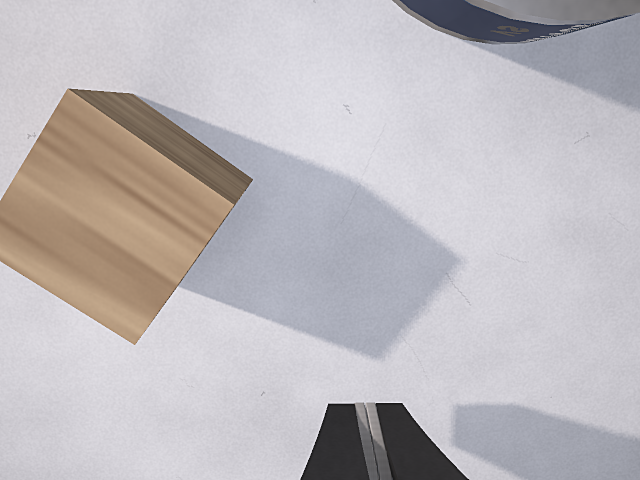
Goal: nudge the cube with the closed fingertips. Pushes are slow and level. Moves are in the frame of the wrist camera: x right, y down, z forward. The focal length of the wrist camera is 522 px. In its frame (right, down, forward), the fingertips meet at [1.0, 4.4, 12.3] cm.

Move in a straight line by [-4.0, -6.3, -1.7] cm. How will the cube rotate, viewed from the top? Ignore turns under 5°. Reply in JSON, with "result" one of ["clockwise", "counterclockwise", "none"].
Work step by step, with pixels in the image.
The push goes from [364, 426] to [176, 145].
In the image, it goes mostly up.
The center of mass is at [133, 207]. Projected to the push's height, it's at [126, 211].
The push's line passes right of the center of mass.
Pushing up, right of the center of mass, turns it counterclockwise.
Answer: {"result": "counterclockwise"}

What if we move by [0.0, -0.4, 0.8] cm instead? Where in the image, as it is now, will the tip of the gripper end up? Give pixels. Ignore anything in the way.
[361, 400]

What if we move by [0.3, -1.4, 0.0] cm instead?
[377, 365]
